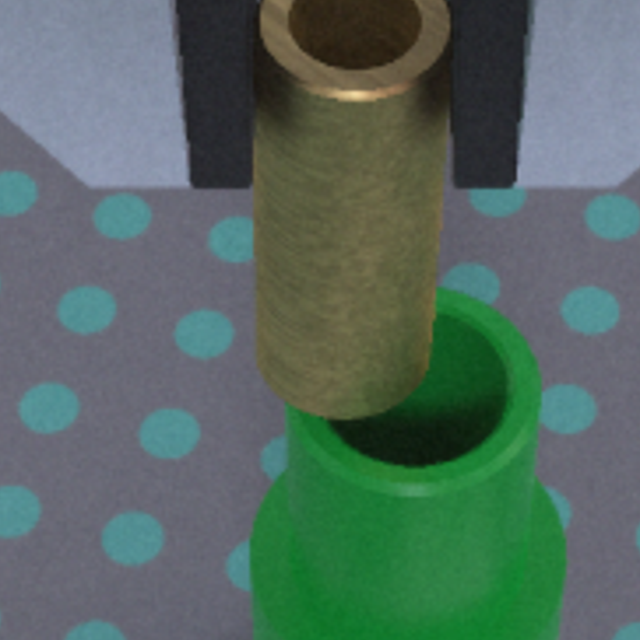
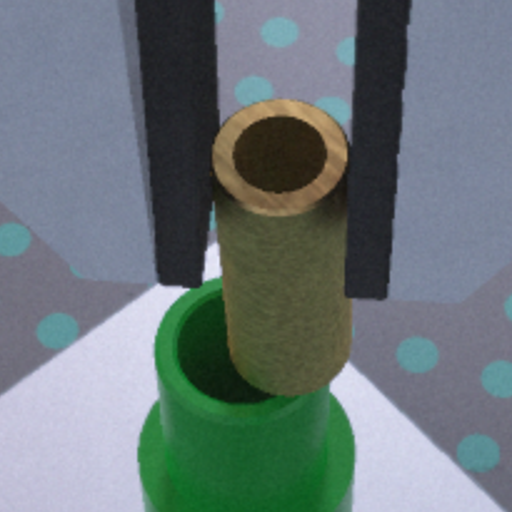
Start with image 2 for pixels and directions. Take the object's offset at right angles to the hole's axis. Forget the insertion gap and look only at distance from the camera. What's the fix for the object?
Move it away from the camera.
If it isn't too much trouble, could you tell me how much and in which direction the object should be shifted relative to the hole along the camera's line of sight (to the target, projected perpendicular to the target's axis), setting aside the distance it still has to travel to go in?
1.0 mm away from the camera
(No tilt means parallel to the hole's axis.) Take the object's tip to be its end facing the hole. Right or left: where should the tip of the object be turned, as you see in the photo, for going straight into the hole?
left
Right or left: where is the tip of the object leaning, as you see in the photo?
right
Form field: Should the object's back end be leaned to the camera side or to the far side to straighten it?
The back end should be leaned 2° to the far side.
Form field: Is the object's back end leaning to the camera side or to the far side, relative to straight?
The back end leans 2° to the camera side.
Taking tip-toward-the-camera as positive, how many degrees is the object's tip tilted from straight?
-2 degrees
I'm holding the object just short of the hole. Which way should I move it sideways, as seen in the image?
Left.
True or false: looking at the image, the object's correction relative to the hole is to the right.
False
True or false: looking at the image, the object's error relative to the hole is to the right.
True
